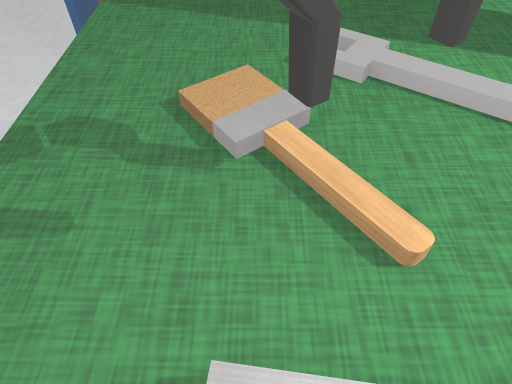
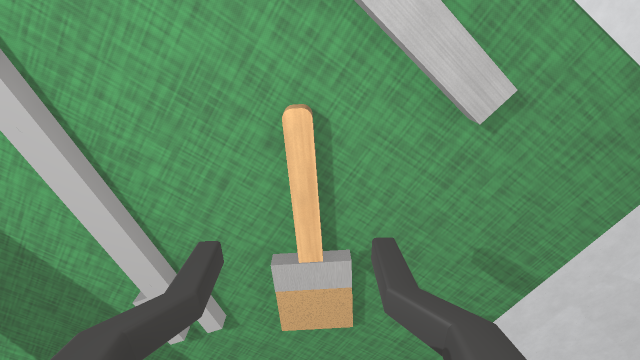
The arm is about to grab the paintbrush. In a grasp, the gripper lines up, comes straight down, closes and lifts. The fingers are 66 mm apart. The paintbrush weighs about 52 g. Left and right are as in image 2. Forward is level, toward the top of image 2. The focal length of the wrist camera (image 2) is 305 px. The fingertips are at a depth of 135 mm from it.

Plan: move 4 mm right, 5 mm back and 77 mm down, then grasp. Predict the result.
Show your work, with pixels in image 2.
Open fingertips: (260, 186) and (357, 184)
Their height above the table: 5 mm
Way in: clear.
The fingers overlap it by 7 mm from their tips.
Width at the pads: 17 mm
Once gripped, the pads press on it head-on.
Weight: about 52 g
Center of mass: (311, 259), 62 mm horizontally from the middle of where it's gripped
The pads can hold that.
Answer: It's held firmly, and lifts cleanly.
